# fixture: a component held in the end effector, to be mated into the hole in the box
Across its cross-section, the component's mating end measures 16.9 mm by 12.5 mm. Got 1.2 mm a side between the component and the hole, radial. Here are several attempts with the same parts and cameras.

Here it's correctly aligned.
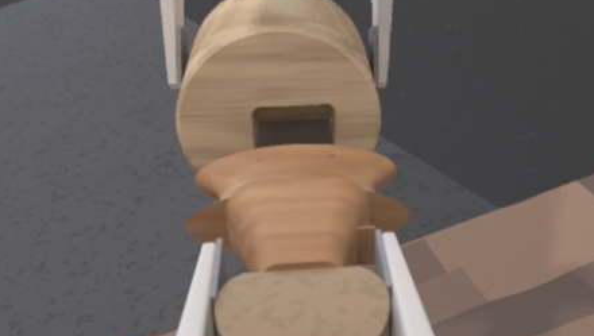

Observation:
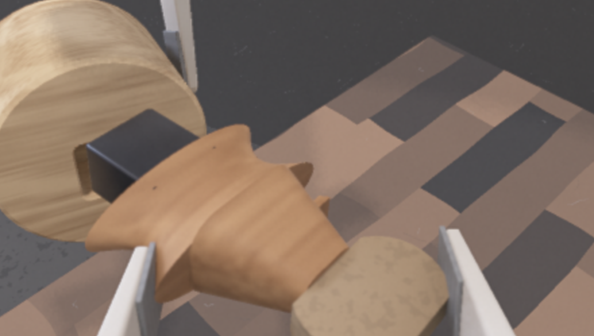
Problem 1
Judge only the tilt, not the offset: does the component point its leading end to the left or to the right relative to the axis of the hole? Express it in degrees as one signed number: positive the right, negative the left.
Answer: -22.9
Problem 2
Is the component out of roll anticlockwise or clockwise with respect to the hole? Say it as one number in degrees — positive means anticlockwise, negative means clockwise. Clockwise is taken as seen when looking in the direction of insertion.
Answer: 0.0

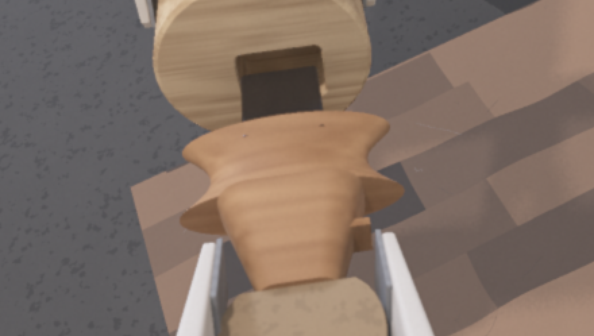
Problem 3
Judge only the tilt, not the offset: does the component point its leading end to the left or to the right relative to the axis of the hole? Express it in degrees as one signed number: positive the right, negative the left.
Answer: -0.3
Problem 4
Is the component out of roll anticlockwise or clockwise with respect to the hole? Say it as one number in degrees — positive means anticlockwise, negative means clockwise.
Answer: 0.0
